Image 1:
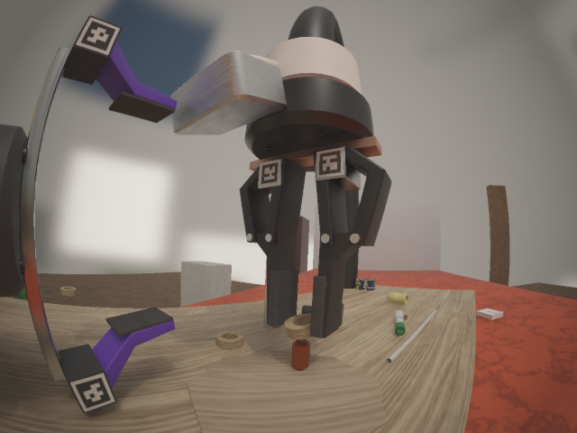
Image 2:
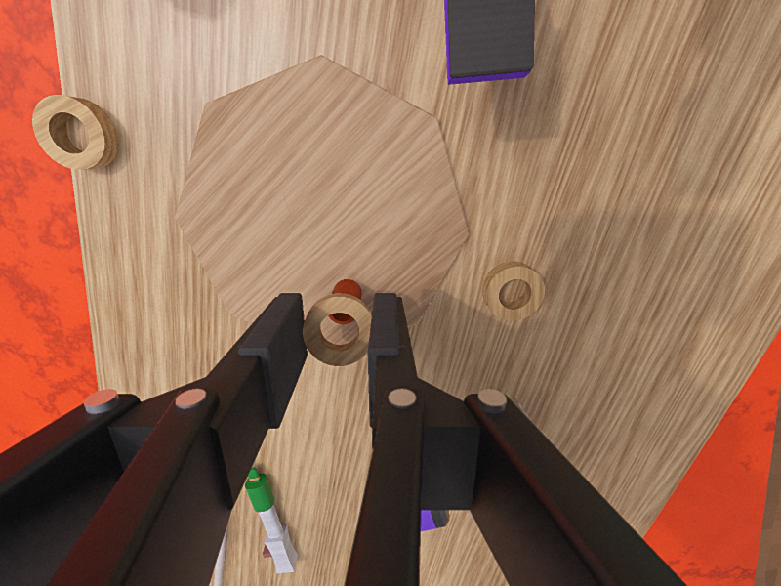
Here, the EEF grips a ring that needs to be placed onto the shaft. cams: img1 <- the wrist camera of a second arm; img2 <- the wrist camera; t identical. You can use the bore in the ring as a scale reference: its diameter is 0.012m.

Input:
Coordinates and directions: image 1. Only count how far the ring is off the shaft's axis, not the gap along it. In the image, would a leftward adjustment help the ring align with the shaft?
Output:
Yes

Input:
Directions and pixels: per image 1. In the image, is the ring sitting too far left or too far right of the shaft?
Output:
Right

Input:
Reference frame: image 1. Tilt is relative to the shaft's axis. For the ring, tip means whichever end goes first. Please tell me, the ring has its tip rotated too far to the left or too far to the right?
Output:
Too far to the right.

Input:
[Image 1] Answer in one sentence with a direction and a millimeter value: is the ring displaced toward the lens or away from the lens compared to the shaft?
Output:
It is displaced 1.9 mm away from the lens.

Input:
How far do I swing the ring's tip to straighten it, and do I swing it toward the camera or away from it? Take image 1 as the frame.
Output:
8°, toward the camera
